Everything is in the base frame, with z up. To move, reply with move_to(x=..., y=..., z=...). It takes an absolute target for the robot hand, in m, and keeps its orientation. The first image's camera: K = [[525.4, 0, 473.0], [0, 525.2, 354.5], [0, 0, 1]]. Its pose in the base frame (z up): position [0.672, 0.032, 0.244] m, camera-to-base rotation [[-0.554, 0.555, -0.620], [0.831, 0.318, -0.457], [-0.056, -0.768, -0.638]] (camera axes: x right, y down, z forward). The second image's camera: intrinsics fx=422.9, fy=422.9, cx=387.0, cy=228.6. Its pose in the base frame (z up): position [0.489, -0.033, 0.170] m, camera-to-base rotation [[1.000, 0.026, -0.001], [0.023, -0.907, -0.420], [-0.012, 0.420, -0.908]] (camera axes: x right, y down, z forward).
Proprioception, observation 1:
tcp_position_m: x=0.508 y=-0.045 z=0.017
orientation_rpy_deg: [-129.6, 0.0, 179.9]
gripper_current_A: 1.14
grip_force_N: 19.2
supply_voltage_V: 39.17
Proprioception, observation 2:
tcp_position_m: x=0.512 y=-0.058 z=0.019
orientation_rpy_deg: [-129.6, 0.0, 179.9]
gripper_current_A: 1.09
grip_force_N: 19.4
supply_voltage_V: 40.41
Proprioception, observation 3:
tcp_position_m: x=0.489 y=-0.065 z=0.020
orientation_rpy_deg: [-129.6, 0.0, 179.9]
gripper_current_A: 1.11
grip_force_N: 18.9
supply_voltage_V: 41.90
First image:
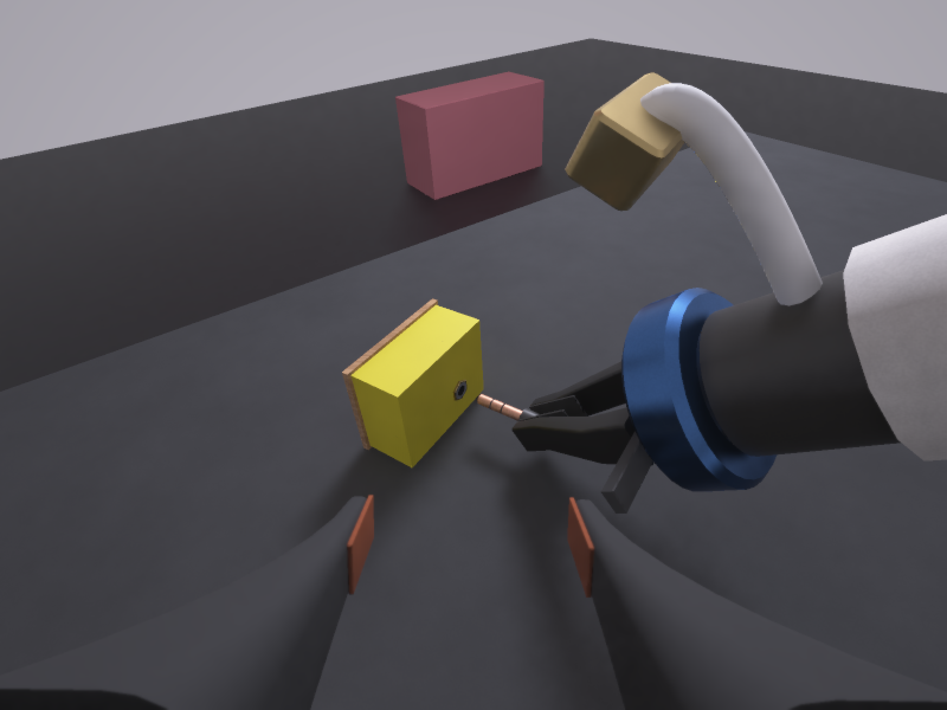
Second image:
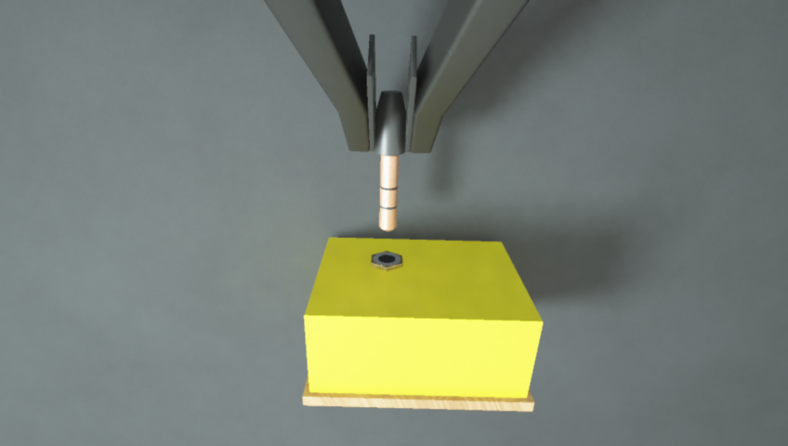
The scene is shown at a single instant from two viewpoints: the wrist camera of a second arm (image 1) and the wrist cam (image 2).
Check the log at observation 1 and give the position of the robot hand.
x=0.508 y=-0.045 z=0.017
